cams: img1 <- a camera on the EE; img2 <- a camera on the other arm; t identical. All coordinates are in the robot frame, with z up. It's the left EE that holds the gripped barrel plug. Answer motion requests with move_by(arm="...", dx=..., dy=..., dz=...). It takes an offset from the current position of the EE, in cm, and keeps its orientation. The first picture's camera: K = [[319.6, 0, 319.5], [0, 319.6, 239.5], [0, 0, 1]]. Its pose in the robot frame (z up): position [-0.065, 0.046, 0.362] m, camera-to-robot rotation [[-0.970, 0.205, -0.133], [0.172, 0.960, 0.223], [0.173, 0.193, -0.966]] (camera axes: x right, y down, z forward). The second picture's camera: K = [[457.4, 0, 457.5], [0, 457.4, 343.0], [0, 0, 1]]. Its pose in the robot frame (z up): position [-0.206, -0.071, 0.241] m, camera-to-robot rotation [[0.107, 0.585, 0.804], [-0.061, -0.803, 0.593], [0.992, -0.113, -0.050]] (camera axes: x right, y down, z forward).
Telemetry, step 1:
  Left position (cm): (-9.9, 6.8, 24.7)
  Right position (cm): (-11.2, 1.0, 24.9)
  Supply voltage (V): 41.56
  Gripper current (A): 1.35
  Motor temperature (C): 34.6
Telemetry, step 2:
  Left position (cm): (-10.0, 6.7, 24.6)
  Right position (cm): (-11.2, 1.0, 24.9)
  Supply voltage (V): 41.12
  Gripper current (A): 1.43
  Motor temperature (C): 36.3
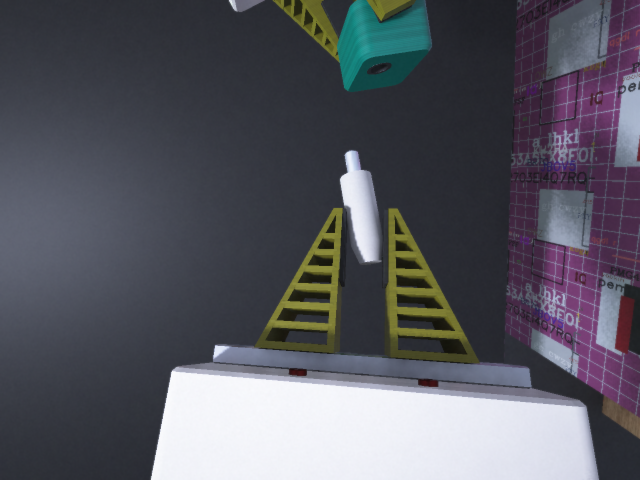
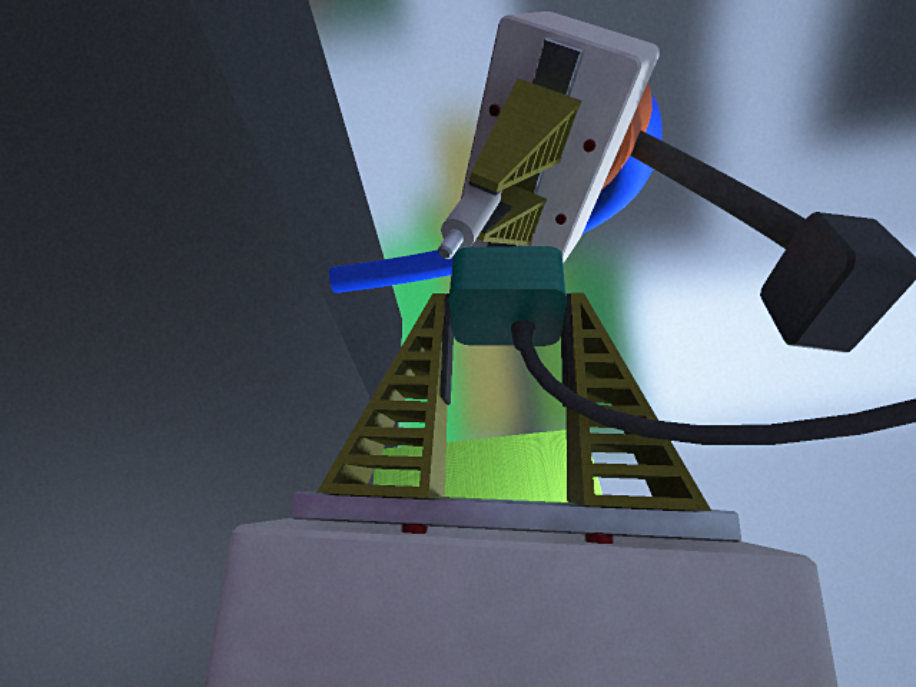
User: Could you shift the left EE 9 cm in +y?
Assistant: move_by(arm="left", dx=0.0, dy=9.0, dz=0.0)

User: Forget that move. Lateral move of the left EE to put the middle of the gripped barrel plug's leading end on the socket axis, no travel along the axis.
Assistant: move_by(arm="left", dx=-0.7, dy=-0.3, dz=2.5)

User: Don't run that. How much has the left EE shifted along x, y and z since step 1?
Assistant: (-0.1, -0.1, -0.1)

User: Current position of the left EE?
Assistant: (-10.0, 6.7, 24.6)
